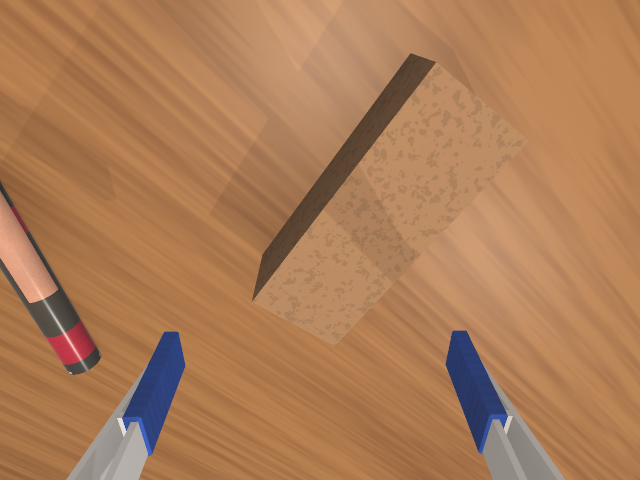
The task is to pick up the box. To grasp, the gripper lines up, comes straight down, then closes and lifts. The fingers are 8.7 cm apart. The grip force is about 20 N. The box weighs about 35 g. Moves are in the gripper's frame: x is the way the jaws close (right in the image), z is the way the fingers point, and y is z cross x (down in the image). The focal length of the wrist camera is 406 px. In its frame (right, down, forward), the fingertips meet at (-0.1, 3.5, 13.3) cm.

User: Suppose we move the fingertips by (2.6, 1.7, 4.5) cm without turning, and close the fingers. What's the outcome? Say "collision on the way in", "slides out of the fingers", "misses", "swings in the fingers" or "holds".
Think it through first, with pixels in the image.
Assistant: Open fingertips: (276, 304) and (471, 304)
Their height above the table: 1.5 cm
Way in: clear.
The fingers overlap it by 2.1 cm from their tips.
They meet a corner or a slope.
That's too steep for friction to hold.
Answer: slides out of the fingers

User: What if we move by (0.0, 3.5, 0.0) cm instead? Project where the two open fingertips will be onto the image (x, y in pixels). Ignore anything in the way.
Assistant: (197, 420) and (433, 418)

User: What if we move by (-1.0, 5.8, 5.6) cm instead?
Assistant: (211, 355) and (379, 354)

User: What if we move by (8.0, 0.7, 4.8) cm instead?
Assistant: (398, 282) and (593, 281)

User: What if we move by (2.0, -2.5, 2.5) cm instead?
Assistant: (248, 246) and (495, 245)
